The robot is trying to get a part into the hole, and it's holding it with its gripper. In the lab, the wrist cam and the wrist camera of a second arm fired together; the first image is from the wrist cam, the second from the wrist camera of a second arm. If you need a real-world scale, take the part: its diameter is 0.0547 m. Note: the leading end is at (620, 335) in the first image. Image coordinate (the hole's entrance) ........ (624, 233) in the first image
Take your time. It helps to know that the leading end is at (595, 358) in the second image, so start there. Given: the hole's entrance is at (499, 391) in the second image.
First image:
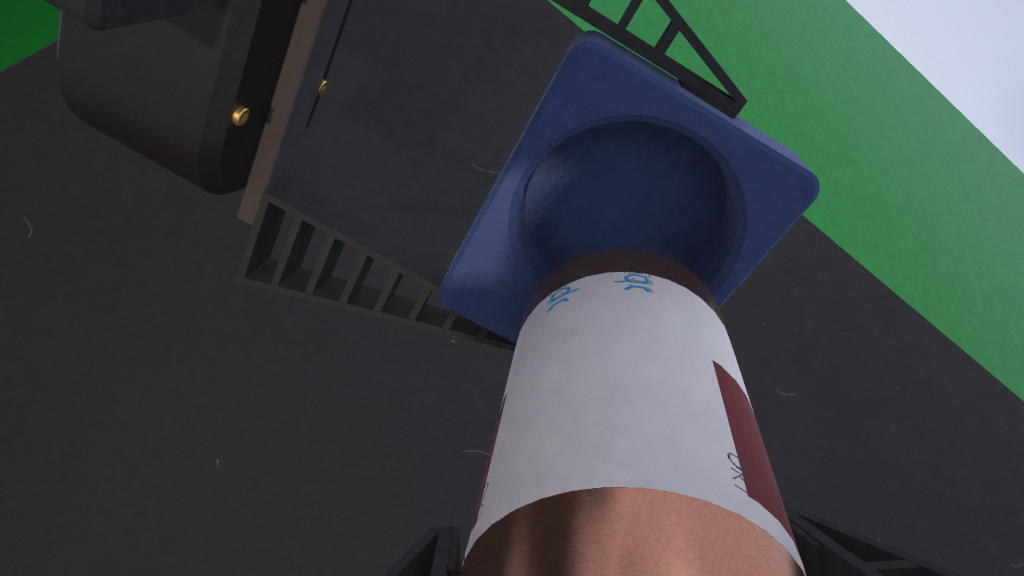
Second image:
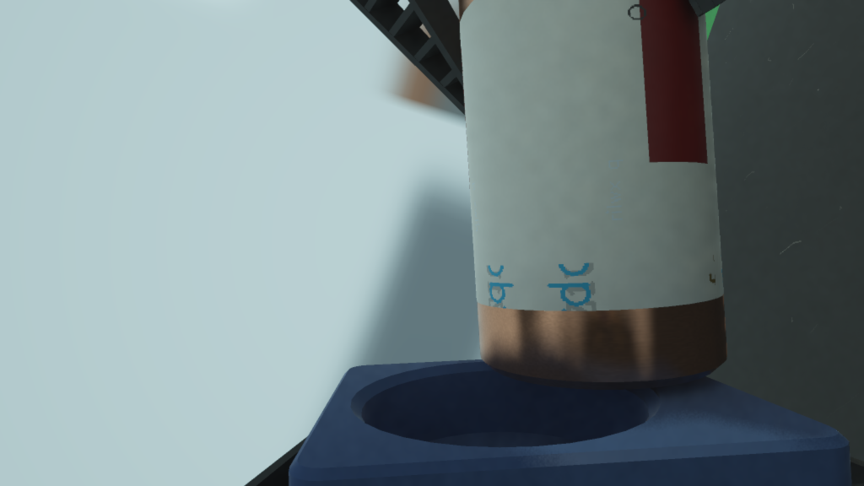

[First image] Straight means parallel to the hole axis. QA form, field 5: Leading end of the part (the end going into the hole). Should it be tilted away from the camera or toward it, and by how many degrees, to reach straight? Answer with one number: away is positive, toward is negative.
-2°

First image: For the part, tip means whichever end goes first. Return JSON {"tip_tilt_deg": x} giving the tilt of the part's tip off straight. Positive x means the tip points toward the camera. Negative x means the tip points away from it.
{"tip_tilt_deg": -2}

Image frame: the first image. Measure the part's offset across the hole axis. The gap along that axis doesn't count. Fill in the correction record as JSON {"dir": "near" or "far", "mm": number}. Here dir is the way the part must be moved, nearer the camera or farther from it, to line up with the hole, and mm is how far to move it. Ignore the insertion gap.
{"dir": "near", "mm": 30}

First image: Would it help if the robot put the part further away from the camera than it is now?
No

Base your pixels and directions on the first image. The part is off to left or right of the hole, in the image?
Left

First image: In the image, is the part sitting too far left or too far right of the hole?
Left
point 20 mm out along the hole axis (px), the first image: (626, 270)
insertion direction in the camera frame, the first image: [0.12, -0.50, 0.86]
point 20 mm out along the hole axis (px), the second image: (495, 293)
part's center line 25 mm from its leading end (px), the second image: (589, 253)
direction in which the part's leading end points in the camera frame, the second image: [0.06, 1.00, -0.01]
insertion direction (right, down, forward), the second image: [0.04, 1.00, -0.03]
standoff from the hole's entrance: 2 mm
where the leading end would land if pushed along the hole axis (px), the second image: (596, 368)
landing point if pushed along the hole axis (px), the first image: (619, 330)

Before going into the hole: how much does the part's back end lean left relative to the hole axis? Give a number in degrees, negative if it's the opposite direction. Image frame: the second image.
1
